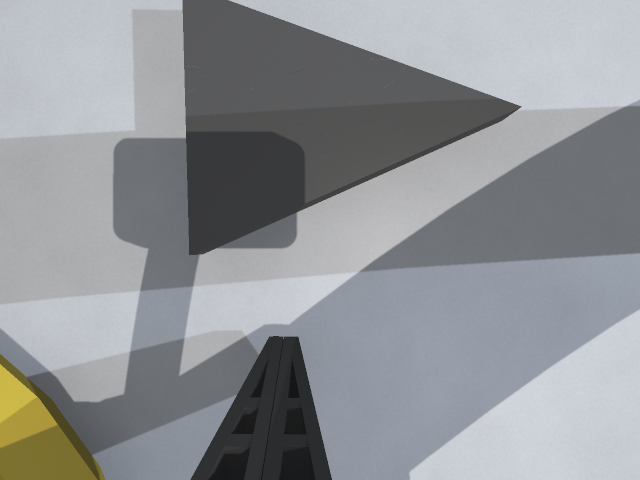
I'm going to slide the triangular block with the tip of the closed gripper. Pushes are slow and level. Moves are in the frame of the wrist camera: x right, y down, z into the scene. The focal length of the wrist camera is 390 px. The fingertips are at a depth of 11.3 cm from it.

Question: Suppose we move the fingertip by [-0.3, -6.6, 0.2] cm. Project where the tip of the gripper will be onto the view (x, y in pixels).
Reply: [273, 135]

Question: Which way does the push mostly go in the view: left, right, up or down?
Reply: up

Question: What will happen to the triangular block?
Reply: It slides, and turns clockwise by about 25° (seen from above).
